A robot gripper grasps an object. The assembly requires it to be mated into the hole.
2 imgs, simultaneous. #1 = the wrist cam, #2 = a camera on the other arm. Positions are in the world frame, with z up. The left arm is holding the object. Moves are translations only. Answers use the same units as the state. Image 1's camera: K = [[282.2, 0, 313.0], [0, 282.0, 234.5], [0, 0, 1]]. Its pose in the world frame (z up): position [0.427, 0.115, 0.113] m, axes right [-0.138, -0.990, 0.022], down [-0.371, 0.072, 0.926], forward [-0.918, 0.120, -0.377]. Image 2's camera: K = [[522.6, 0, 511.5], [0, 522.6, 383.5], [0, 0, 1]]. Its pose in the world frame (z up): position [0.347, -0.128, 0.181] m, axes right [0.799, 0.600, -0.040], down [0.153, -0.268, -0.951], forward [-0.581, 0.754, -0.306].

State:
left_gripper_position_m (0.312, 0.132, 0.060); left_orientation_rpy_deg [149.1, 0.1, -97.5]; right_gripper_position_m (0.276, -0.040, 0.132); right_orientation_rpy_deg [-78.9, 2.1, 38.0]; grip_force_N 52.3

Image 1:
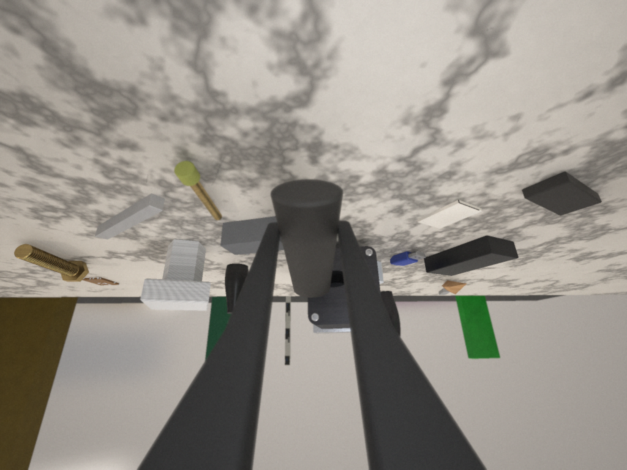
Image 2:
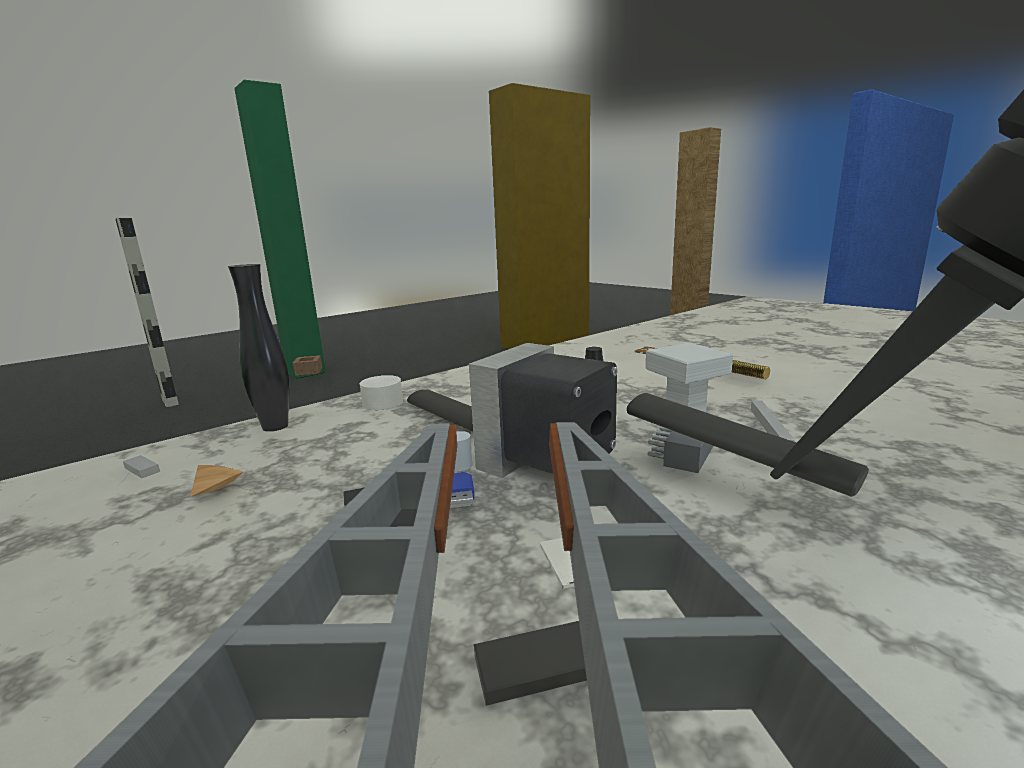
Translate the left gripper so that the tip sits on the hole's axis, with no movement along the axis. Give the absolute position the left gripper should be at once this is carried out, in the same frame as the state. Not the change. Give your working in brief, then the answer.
Now at (0.312, 0.132, 0.060)
Move by (0.000, -0.014, -0.011)
x: 0.312 + 0.000 = 0.312
y: 0.132 - 0.014 = 0.118
z: 0.060 - 0.011 = 0.049
So: (0.312, 0.118, 0.049)
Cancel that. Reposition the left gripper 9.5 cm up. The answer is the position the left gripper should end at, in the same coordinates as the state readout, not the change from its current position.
(0.312, 0.132, 0.155)
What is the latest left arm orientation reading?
[149.1, 0.1, -97.5]
